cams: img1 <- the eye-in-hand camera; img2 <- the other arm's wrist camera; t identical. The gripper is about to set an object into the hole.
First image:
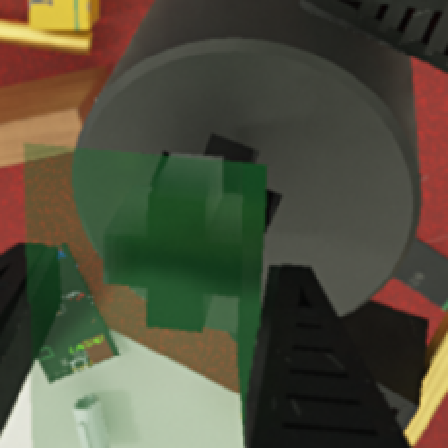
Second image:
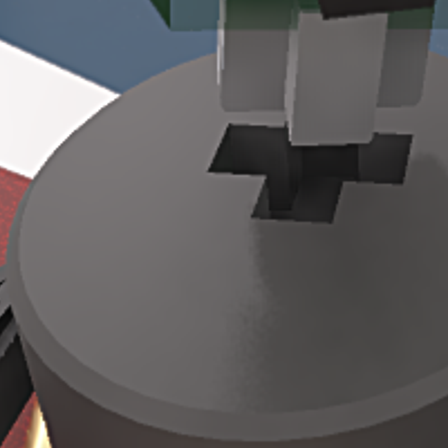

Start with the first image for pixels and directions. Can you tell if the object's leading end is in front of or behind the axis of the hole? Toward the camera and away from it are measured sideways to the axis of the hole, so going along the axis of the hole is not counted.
In front
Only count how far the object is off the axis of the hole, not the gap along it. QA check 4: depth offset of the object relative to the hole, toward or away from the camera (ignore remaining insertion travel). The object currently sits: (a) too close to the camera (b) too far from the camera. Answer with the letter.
a
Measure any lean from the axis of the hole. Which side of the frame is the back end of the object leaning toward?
Left
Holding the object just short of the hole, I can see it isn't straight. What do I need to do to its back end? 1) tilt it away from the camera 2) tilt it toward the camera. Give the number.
1
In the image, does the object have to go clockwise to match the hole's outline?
Yes.
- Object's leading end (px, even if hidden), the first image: (197, 212)
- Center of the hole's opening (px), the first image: (215, 192)
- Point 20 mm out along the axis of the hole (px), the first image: (194, 265)
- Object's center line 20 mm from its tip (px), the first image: (170, 277)
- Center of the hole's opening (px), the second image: (312, 153)
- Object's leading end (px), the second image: (318, 88)
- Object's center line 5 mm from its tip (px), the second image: (321, 52)
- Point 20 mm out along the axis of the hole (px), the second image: (302, 11)
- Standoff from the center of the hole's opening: 8 mm
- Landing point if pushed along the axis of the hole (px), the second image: (321, 142)
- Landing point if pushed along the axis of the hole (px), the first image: (205, 185)
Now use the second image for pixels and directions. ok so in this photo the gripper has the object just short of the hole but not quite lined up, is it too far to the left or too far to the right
too far to the right
